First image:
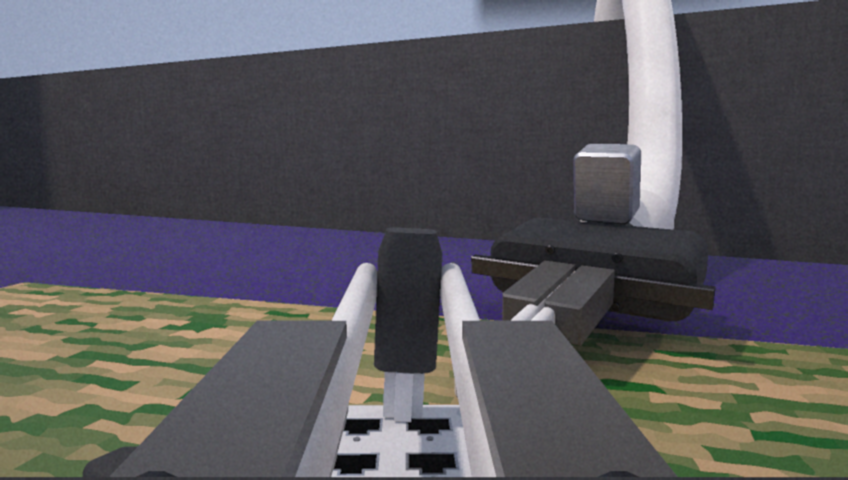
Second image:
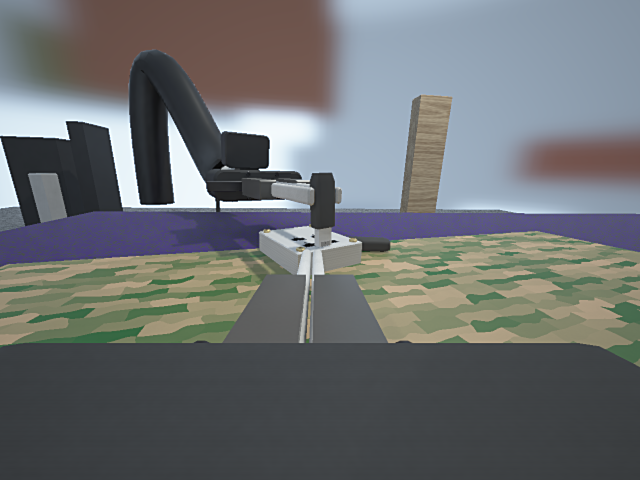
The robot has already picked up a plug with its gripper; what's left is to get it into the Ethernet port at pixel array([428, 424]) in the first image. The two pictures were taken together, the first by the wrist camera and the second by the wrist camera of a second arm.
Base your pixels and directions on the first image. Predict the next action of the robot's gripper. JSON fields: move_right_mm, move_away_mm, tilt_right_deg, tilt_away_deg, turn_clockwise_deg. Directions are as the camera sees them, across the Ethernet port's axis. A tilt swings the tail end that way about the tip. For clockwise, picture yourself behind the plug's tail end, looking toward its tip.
{"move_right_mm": 7.7, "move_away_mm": -6.2, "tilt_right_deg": -3, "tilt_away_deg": 1, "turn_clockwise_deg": -1}
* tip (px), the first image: (402, 413)
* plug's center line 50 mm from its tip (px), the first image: (410, 249)
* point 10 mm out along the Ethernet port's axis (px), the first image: (429, 391)
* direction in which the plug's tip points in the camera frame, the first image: [-0.05, 0.99, 0.16]
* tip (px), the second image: (323, 245)
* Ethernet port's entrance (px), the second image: (310, 245)
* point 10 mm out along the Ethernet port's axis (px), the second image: (310, 232)
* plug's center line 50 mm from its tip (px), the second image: (322, 180)
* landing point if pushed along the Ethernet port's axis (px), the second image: (323, 245)
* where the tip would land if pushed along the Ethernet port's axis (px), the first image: (402, 414)
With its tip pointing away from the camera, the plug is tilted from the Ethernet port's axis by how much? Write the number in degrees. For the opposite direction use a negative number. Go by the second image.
1.0
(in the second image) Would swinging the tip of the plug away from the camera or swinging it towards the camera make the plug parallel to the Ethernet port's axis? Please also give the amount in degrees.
towards, 1.0 degrees
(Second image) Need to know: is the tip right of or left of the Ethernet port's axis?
right
